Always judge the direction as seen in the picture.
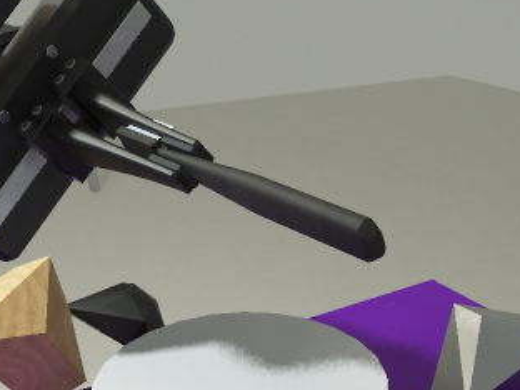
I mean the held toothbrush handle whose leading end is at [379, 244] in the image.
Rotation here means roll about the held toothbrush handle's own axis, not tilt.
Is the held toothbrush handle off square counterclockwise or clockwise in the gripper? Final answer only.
clockwise
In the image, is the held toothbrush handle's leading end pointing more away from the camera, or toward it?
toward
